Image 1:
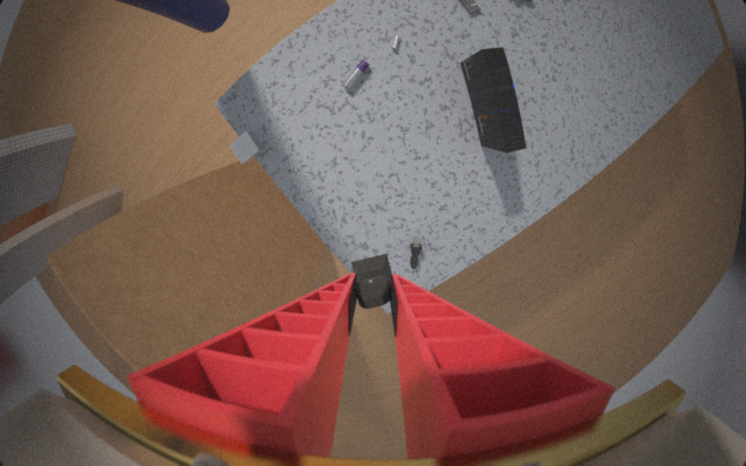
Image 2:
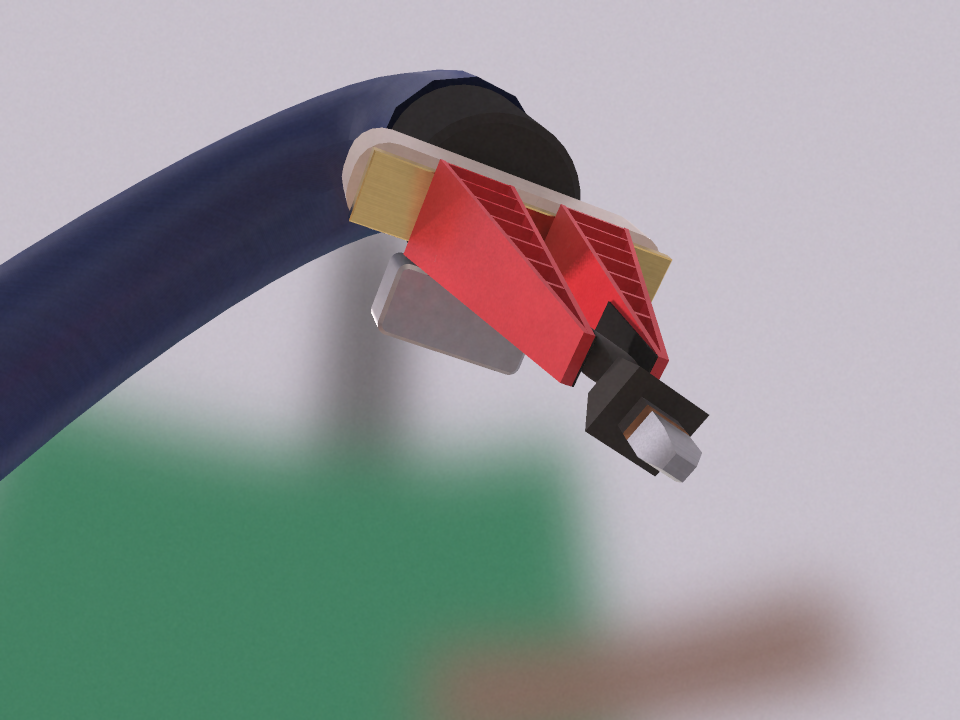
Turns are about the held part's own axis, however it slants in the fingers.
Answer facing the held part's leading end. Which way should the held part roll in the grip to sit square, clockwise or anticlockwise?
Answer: Anticlockwise
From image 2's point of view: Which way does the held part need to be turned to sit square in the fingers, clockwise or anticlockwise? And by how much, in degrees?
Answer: Anticlockwise, 15°
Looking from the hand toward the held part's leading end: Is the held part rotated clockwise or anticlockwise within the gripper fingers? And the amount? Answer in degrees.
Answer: Anticlockwise, 15°
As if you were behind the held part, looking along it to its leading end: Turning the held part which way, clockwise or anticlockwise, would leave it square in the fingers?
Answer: Clockwise
